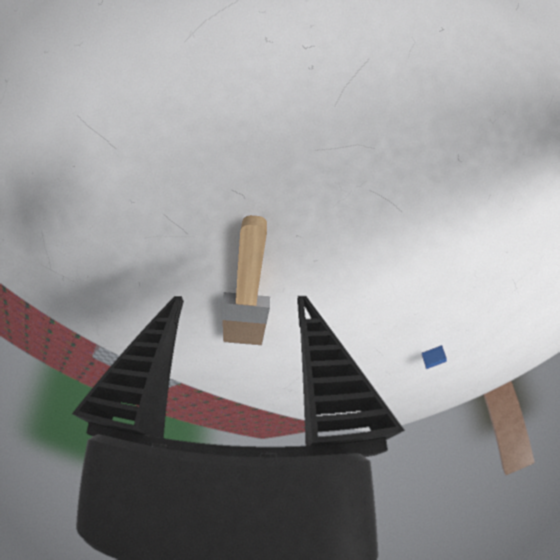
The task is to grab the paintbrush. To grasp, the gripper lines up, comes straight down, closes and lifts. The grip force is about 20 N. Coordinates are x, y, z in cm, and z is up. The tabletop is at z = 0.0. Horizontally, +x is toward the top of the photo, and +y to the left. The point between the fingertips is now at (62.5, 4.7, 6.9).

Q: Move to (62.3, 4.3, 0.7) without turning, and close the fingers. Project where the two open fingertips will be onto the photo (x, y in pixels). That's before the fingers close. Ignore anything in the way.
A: (209, 231) and (296, 230)

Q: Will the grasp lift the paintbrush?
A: Yes.

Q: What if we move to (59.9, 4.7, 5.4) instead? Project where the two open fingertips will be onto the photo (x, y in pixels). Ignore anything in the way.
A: (198, 306) and (293, 305)

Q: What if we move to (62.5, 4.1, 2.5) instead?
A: (206, 246) and (301, 244)

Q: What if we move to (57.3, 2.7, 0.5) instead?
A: (240, 278) and (314, 278)

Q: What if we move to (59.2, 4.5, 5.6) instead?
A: (203, 314) and (296, 314)

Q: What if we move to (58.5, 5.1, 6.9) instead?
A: (194, 337) and (287, 338)

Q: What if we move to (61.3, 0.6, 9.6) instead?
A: (258, 355) and (378, 351)

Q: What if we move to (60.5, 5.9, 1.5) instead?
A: (191, 259) and (274, 258)
